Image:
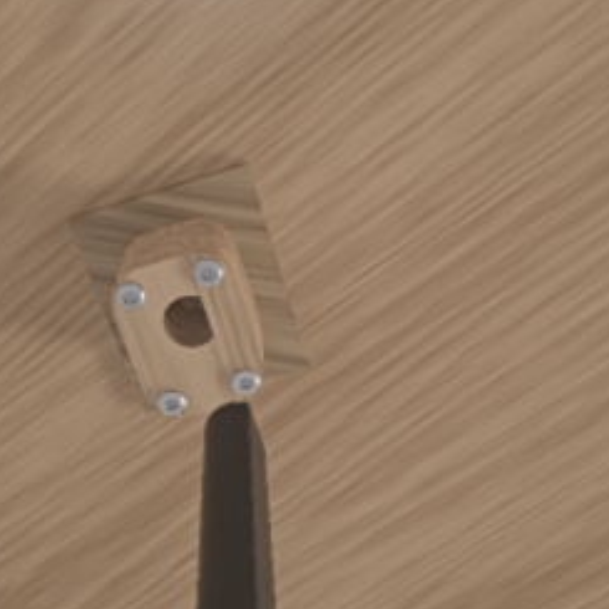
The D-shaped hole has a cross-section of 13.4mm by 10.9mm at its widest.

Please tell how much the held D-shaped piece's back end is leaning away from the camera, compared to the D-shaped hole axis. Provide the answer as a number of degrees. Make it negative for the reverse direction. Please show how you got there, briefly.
Leading end at (238, 431)
30 mm back along its center line: (240, 533)
If it were straight, that would be at (239, 533)
The difference has a component of 0.5 px away from the camera
At about 5.78 px/mm, that's 0.5 / 5.78 = 0.1 mm
Its back end leans asin(0.1 / 30) = 0° that way
So: 0
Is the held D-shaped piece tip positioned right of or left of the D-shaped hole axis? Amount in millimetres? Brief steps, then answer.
Leading end at (238, 431), D-shaped hole at (190, 321)
Gap along the axis ≈ 64.9 mm
Pushed straight in, it lands at (236, 296)
Its miss has a component of 44.4 px right
Scale that way ≈ 4.26 px/mm
Offset = 44.4 / 4.26 = 10.4 mm
So: 10.4 mm right
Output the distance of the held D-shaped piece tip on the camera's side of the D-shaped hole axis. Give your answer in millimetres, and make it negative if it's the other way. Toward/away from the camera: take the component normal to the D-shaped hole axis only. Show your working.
Leading end at (238, 431), D-shaped hole at (190, 321)
Gap along the axis ≈ 64.9 mm
Pushed straight in, it lands at (236, 296)
Its miss has a component of 27.7 px toward the camera
Scale that way ≈ 3.96 px/mm
Offset = 27.7 / 3.96 = 7.0 mm
So: +7.0
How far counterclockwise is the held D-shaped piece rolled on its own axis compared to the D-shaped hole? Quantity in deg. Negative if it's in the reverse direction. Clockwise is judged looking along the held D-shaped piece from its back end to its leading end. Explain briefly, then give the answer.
Across its leading end, its midline runs from (212, 438) to (264, 424)
Matched to the D-shaped hole, that would run from (212, 438) to (264, 424)
So it's rolled about 0°
So: 0
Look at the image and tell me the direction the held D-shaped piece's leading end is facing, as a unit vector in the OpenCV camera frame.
[-0.02, -0.43, 0.90]
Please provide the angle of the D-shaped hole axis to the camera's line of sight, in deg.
23
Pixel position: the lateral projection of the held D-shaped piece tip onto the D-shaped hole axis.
(176, 464)
